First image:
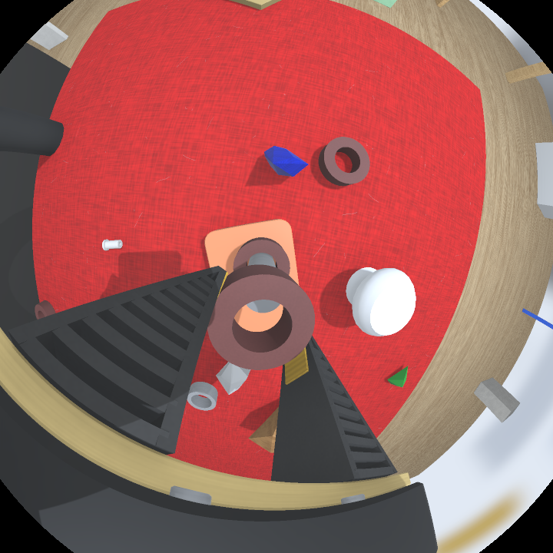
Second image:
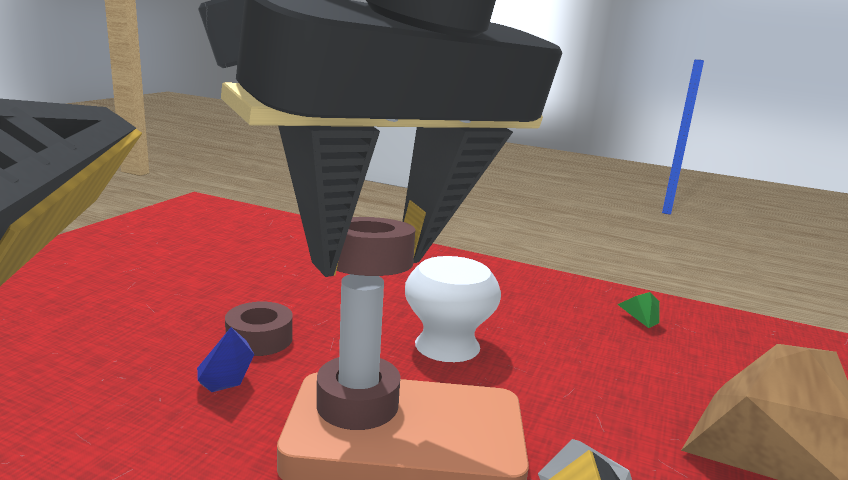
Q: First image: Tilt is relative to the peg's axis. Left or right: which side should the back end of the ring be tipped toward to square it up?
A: Left
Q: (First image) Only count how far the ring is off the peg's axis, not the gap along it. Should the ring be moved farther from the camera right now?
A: No
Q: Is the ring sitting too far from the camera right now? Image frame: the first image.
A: Yes
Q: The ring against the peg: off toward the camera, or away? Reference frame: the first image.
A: away
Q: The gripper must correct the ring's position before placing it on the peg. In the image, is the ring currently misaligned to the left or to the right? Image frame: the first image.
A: To the left
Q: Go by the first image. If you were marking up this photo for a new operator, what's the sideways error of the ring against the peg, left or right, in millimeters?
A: Left, 2.3 mm
